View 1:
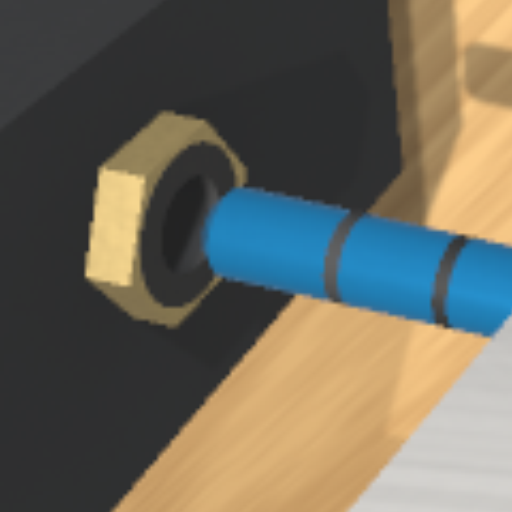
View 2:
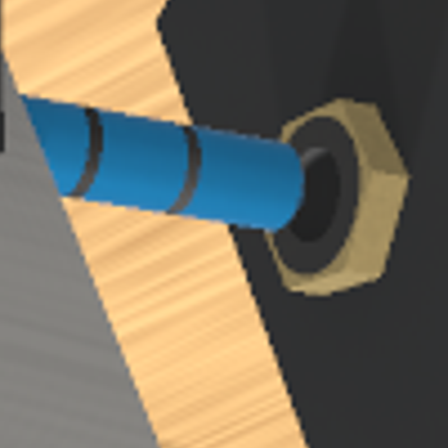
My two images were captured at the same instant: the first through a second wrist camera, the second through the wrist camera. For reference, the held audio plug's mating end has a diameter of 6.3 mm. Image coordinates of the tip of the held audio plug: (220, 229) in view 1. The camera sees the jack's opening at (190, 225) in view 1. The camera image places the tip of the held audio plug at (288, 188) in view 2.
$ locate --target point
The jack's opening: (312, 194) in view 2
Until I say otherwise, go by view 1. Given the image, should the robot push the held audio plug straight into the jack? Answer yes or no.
Yes. It's lined up and straight, so slide it straight in.
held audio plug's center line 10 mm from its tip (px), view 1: (360, 260)
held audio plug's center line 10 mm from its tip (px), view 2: (165, 167)
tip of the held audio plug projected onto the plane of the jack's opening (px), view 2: (311, 192)
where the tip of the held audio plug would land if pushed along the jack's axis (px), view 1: (192, 222)
